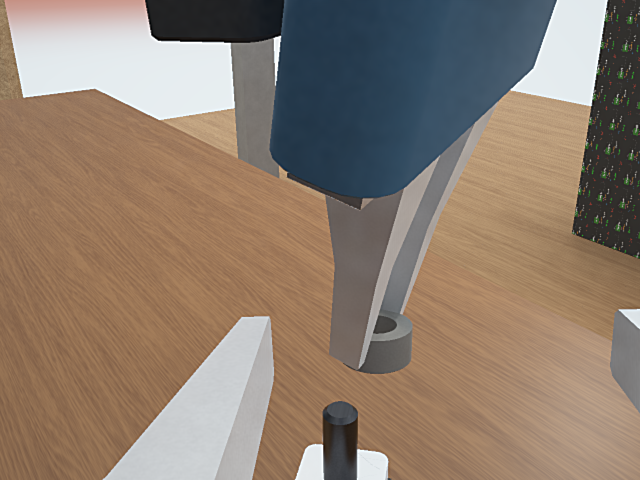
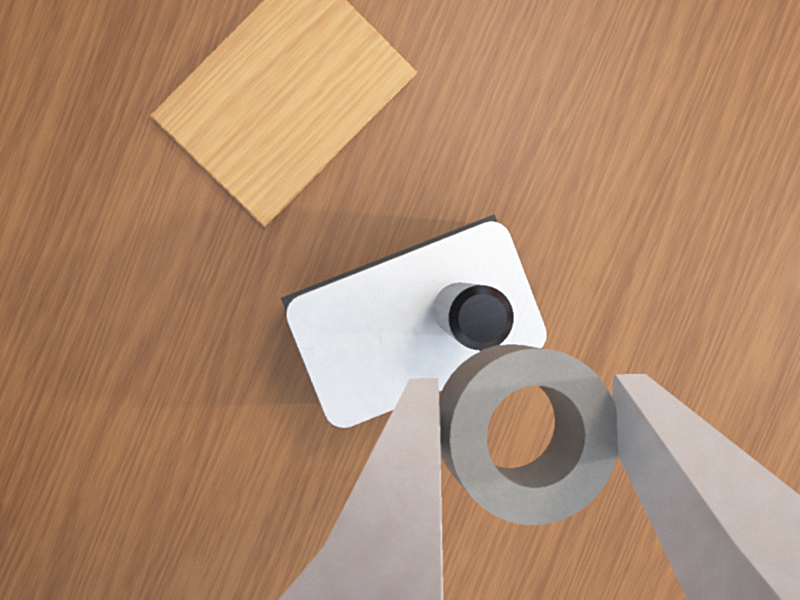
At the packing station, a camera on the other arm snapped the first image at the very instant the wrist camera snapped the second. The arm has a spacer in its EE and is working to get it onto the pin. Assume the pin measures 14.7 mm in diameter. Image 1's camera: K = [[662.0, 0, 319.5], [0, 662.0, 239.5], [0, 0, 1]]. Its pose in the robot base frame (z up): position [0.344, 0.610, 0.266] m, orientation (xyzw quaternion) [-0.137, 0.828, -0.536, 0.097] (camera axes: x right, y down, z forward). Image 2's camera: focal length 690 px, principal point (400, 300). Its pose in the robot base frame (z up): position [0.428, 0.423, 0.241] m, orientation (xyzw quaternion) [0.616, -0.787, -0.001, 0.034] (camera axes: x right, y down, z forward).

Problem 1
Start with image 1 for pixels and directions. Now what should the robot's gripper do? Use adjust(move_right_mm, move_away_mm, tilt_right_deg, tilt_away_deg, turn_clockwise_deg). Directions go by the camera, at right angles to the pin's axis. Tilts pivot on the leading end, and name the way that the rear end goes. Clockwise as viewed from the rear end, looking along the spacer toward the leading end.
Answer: adjust(-13.5, 8.3, 0, -6, 0)
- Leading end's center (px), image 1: (375, 356)
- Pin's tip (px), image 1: (340, 409)
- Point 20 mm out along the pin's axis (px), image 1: (340, 368)
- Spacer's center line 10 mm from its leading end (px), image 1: (375, 332)
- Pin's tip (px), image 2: (482, 318)
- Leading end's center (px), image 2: (511, 422)
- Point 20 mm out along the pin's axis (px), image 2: (501, 325)
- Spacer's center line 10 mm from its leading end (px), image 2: (529, 432)
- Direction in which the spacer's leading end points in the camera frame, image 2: [-0.14, 0.01, 0.99]
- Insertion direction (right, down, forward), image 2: [-0.05, -0.04, 1.00]
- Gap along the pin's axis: 31.9 mm
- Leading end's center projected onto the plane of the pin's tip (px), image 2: (480, 390)
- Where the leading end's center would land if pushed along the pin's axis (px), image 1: (373, 423)
